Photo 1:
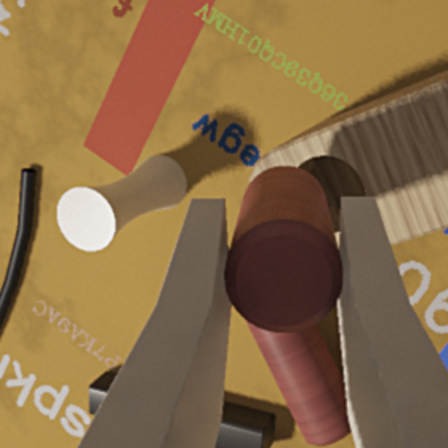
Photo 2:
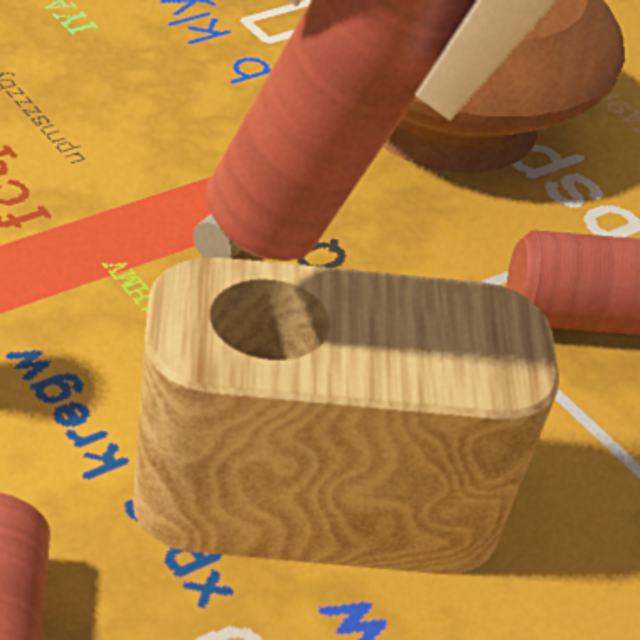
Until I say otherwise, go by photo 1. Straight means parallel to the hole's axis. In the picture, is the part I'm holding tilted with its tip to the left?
Yes
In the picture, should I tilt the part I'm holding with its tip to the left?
No
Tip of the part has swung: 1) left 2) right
1
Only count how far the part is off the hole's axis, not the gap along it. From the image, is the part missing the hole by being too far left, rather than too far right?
Yes
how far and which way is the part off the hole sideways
5.2 mm left
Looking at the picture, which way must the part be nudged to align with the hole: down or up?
Down
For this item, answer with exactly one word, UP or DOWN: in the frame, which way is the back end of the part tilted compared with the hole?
UP
